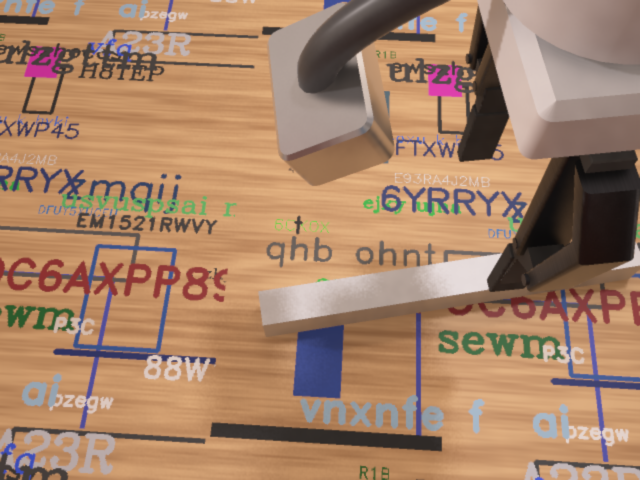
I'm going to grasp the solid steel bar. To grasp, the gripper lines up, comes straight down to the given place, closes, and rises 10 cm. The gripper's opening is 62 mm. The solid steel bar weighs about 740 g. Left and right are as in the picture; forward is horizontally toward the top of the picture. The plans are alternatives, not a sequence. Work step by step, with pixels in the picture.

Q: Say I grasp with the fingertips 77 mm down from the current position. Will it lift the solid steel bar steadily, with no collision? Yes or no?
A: Open fingertips: (449, 229) and (470, 328)
Their height above the table: 10 mm
Way in: clear.
The fingers overlap it by 12 mm from their tips.
Width at the pads: 20 mm
Once gripped, the pads press on it head-on.
Weight: about 740 g
Center of mass: (449, 285), 6 mm horizontally from the middle of where it's gripped
The pads can hold that.
Answer: Yes

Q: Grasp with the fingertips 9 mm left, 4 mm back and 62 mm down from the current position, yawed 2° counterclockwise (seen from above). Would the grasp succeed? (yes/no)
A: Open fingertips: (437, 224) and (462, 326)
Their height above the table: 25 mm
Way in: clear.
Between the pads: nothing. They close 3 mm short of it.
Answer: no

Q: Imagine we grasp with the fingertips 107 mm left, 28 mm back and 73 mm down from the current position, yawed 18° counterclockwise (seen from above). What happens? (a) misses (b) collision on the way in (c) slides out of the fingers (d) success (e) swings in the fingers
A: Open fingertips: (251, 275) and (294, 372)
Their height above the table: 14 mm
Way in: clear.
The fingers overlap it by 8 mm from their tips.
Width at the pads: 22 mm
Once gripped, the pads press on it about 5° from head-on.
Weight: about 740 g
Center of mass: (449, 285), 105 mm horizontally from the middle of where it's gripped
That's more twist than the pads can resist.
Answer: e
